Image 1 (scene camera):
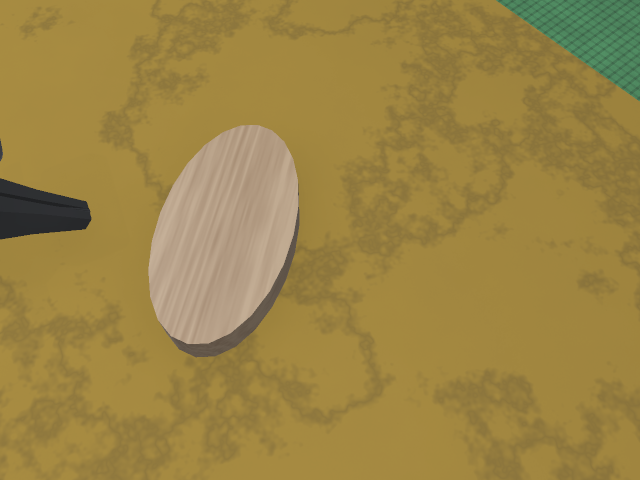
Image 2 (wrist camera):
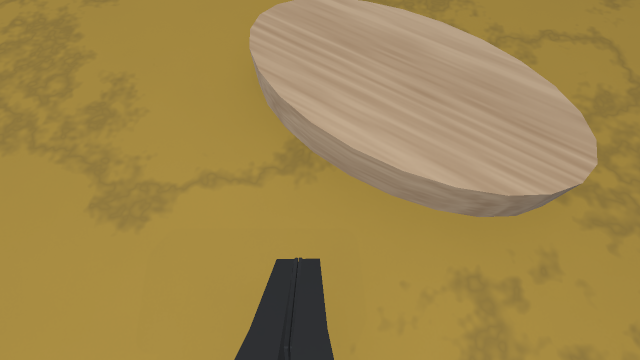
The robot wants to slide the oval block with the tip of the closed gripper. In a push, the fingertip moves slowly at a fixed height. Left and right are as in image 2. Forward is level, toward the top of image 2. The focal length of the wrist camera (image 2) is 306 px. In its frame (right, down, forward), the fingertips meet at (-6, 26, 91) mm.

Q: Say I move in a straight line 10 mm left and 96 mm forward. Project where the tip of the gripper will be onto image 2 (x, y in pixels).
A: (282, 42)

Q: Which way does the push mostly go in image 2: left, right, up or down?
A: up

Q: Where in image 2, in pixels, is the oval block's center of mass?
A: (397, 96)

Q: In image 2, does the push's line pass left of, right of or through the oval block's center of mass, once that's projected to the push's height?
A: Left of it

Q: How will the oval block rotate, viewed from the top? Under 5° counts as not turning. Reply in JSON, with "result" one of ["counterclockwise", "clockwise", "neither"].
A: {"result": "clockwise"}

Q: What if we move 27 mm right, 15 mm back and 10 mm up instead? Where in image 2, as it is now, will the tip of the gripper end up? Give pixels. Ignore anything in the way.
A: (405, 325)

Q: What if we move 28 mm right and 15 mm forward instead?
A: (389, 221)

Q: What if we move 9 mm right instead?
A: (329, 268)

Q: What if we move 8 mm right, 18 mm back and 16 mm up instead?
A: (324, 338)
